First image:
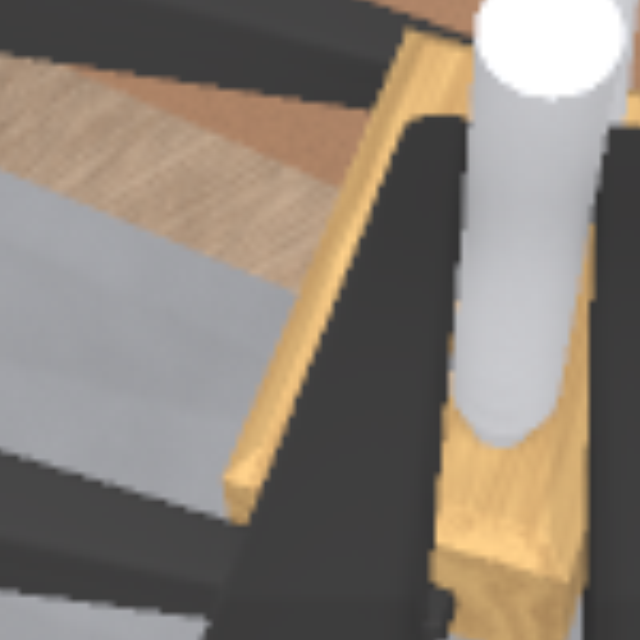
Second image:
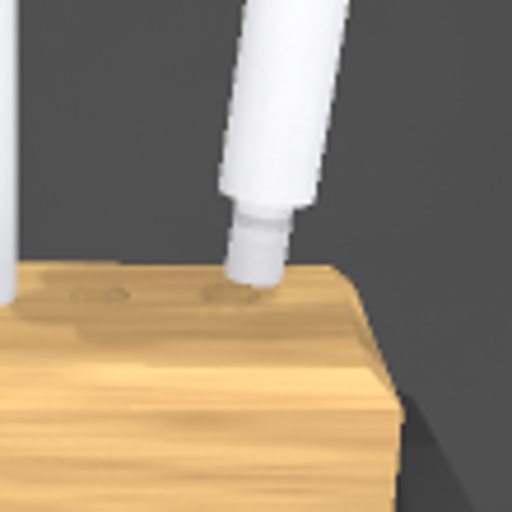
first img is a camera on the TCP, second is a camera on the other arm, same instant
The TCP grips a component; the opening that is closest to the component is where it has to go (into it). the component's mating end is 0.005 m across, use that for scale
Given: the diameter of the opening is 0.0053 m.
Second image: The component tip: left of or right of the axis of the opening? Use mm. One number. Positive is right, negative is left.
2.0
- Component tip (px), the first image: [501, 418]
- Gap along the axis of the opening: 1.1 mm
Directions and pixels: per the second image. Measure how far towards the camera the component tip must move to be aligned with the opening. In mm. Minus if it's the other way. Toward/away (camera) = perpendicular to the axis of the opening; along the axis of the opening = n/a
1.7
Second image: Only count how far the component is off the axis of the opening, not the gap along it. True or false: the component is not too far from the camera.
False
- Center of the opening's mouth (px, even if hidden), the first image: [490, 396]
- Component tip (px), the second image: [253, 277]
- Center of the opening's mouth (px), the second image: [229, 295]
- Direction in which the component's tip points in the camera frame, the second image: [-0.11, 0.92, 0.37]
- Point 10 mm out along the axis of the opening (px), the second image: [234, 184]
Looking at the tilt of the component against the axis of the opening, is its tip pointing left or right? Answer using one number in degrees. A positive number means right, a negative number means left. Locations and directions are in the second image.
-6
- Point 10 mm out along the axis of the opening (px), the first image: [492, 335]
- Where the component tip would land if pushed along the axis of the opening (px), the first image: [500, 424]
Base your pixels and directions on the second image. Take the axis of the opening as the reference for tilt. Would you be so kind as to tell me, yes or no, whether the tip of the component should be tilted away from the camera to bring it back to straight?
Yes
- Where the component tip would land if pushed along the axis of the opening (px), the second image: [252, 289]
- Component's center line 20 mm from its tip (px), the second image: [289, 48]
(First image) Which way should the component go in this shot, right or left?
It should go left.
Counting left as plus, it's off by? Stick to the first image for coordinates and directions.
-0.9 mm
